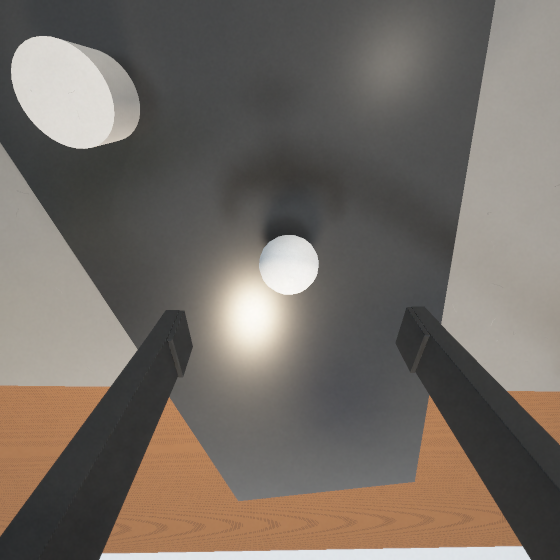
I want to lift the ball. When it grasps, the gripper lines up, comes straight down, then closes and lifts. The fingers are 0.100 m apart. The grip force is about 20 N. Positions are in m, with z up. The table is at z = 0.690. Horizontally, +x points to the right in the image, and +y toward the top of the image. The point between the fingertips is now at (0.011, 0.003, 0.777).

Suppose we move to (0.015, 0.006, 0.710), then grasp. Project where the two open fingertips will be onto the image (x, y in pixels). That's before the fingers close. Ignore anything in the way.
(219, 257) and (369, 255)

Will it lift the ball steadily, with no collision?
Yes.
